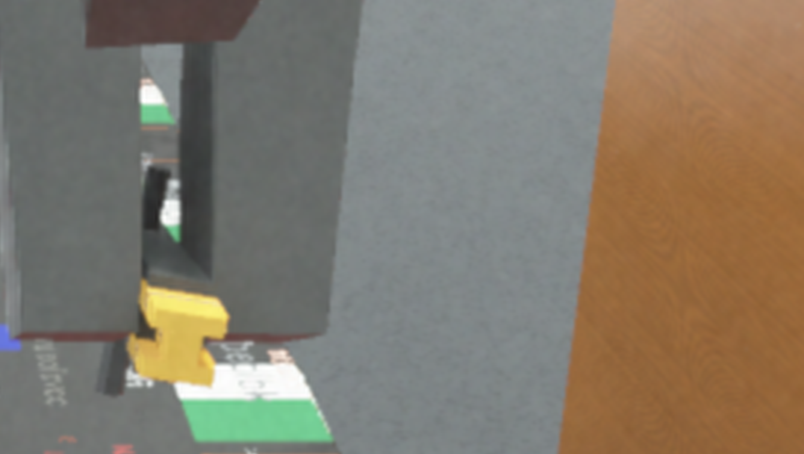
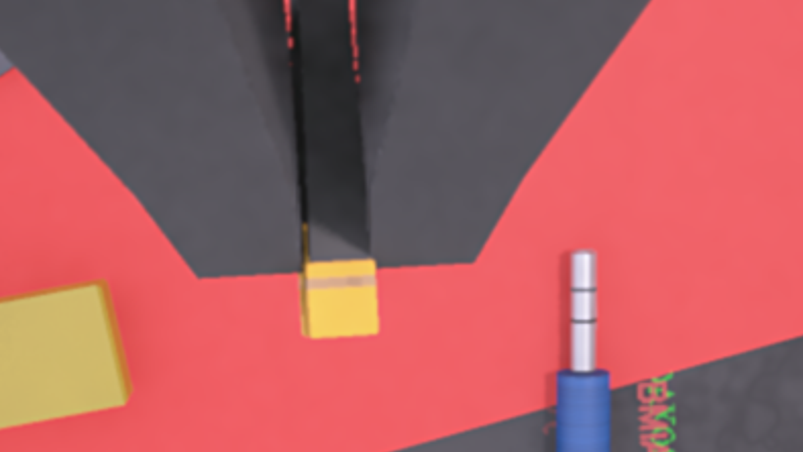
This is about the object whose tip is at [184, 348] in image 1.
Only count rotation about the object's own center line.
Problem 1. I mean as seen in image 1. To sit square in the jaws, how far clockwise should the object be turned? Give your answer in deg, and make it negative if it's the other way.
-9
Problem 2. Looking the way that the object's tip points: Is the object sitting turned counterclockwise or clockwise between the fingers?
counterclockwise
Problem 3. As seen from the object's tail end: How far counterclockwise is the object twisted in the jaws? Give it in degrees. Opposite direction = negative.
9
